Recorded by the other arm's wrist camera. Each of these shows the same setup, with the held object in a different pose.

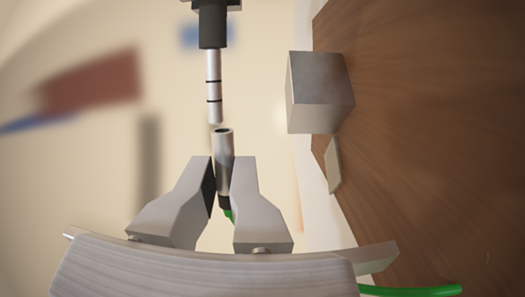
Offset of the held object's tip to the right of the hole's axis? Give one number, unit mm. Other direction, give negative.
-2.5

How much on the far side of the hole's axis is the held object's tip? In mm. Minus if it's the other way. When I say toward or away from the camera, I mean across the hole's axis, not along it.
-6.6

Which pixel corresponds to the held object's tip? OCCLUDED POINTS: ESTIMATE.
[215, 123]

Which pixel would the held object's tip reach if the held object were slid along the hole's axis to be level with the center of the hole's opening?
[216, 135]

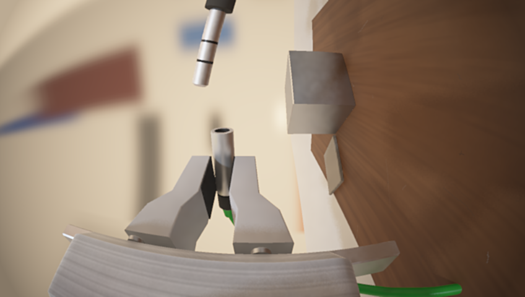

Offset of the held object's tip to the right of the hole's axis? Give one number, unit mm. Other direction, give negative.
-8.0

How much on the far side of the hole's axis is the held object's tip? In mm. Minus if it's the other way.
-7.8

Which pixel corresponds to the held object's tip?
[199, 86]

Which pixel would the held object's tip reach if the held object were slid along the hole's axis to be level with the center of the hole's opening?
[203, 137]

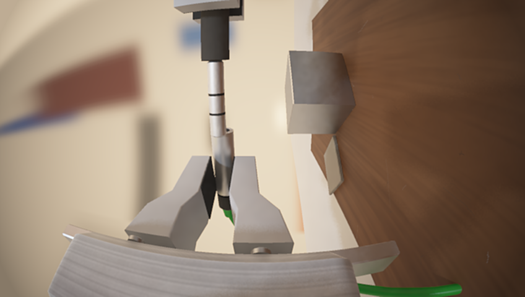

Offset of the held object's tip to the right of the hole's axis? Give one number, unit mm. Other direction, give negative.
-1.6

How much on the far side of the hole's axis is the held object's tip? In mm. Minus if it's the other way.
-8.0

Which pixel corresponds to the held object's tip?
[218, 136]

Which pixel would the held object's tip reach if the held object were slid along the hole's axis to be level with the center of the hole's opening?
[218, 136]

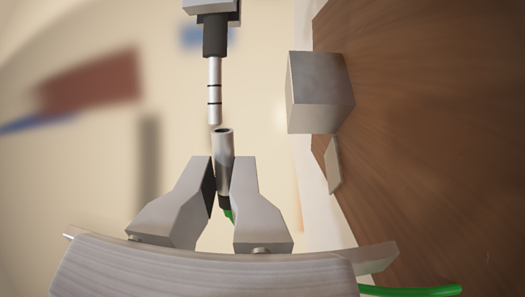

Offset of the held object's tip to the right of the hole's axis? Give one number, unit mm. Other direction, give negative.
-2.8

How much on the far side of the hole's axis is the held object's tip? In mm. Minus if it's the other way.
-0.4

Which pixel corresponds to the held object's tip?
[215, 125]

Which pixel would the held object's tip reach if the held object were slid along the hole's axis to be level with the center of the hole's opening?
[215, 131]

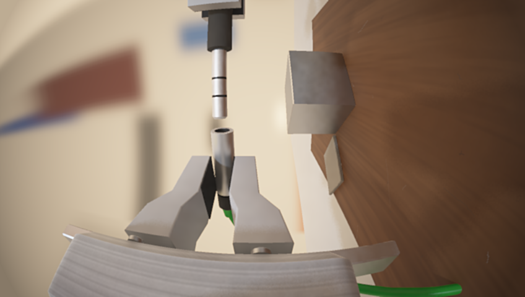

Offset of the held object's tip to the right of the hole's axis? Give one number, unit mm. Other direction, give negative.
-0.6

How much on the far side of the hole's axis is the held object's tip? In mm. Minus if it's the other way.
-2.5

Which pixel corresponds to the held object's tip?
[220, 118]

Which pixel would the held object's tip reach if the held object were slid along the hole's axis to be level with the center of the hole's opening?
[220, 132]

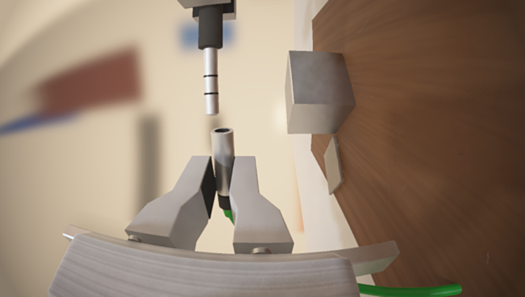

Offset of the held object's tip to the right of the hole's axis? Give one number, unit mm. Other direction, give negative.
-3.9

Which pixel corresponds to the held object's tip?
[212, 115]

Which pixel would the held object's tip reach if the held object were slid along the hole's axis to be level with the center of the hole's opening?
[213, 130]

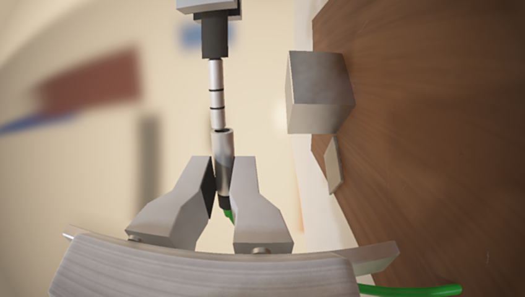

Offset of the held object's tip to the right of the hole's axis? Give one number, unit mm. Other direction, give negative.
-1.4

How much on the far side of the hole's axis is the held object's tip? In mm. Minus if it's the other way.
-0.8

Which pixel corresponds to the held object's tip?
[218, 128]

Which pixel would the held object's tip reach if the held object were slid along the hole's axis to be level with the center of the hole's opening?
[219, 131]

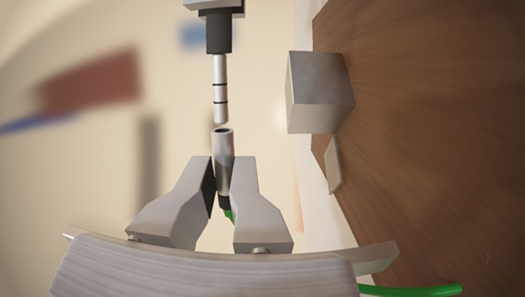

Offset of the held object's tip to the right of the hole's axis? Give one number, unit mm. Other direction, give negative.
0.0

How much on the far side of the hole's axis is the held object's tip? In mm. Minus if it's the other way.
0.0

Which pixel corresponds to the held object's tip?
[221, 123]

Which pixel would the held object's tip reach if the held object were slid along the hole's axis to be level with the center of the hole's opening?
[222, 130]
